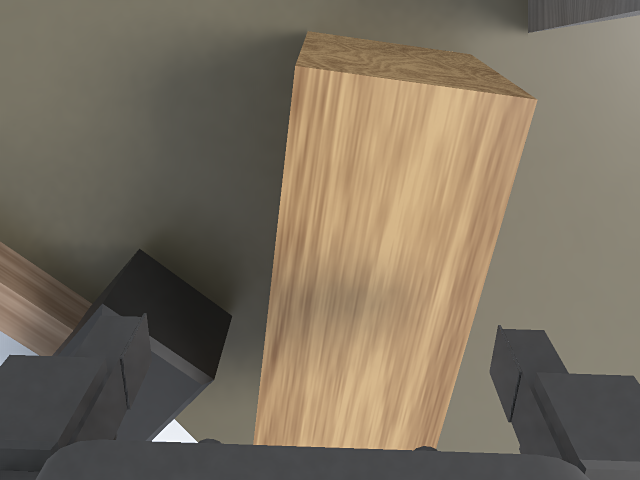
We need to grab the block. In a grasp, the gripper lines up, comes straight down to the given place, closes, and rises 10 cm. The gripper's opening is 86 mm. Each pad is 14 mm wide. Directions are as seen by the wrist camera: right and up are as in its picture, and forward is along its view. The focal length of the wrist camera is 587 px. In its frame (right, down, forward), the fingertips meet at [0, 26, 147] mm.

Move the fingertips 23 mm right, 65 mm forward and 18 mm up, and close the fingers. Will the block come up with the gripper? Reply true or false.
true

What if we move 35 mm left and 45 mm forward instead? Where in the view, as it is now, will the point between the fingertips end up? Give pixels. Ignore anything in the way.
[214, 319]

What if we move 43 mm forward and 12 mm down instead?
[320, 355]

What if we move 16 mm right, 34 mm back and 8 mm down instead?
[404, 413]
